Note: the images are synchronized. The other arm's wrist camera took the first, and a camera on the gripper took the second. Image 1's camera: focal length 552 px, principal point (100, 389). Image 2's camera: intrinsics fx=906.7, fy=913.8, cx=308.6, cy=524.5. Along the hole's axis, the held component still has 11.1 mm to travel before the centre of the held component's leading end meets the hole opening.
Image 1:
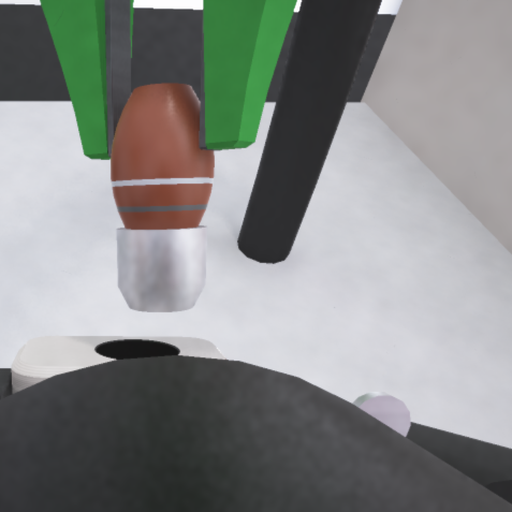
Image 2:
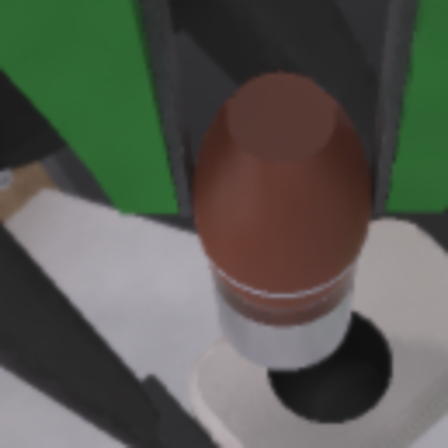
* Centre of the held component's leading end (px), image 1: (161, 306)
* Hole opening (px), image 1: (137, 349)
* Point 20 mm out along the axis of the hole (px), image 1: (140, 261)
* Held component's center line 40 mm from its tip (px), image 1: (162, 99)
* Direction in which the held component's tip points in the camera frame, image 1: [0.03, 0.94, 0.33]
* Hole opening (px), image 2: (329, 364)
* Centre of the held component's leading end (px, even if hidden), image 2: (284, 325)
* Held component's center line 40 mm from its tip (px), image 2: (281, 129)
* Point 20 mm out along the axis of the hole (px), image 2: (331, 299)
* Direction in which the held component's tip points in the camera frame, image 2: [-0.02, 0.29, 0.96]
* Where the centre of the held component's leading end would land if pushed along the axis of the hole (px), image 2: (287, 359)
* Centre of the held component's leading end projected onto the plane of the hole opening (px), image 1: (158, 355)
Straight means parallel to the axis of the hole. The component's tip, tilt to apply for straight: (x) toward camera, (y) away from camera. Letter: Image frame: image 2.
y
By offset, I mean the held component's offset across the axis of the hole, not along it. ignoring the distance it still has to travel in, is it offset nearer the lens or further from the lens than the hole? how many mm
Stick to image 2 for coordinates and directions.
further from the lens, 1.0 mm
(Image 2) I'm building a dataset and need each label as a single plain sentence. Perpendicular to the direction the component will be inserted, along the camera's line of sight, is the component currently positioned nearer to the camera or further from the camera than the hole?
It is positioned further from the camera.
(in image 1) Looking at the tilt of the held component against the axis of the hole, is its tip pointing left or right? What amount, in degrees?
Right, 2 deg
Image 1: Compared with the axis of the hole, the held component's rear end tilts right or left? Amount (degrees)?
Left, 2 deg
